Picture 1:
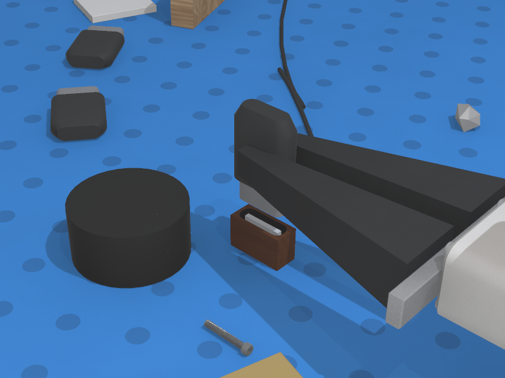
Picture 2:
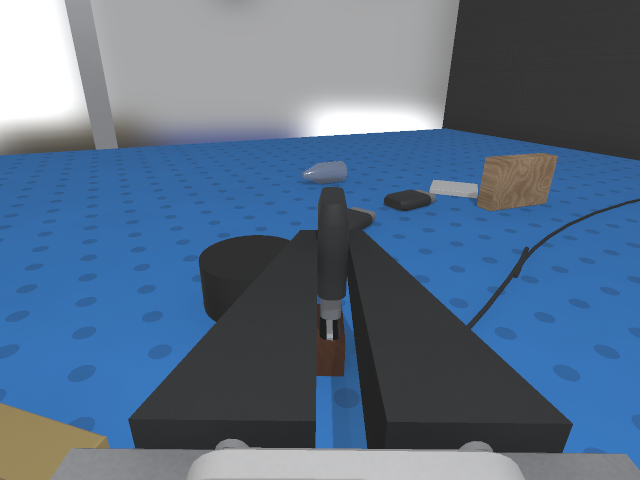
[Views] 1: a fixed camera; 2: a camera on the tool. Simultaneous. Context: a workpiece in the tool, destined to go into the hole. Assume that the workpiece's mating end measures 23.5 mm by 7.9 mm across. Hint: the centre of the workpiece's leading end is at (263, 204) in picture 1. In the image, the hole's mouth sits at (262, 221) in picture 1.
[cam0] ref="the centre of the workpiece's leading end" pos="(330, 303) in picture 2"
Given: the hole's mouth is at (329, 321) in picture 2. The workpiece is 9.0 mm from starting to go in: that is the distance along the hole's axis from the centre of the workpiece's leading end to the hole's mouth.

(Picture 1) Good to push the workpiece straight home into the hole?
Yes. It's lined up and straight, so slide it straight in.
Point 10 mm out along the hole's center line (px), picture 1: (263, 202)
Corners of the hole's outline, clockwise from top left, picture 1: (235, 214), (248, 206), (290, 228), (277, 237)
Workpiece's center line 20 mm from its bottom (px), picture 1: (264, 164)
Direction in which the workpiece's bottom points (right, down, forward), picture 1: [-0.01, 0.83, 0.56]
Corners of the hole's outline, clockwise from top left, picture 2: (319, 305), (338, 306), (341, 340), (319, 340)
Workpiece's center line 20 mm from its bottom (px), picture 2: (331, 258)
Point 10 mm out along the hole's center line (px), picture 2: (330, 301)
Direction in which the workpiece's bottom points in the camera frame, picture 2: [-0.02, 0.92, 0.39]
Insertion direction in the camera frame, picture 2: [-0.02, 0.92, 0.39]
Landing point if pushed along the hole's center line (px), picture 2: (329, 321)
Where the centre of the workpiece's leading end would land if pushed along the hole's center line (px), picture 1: (262, 221)
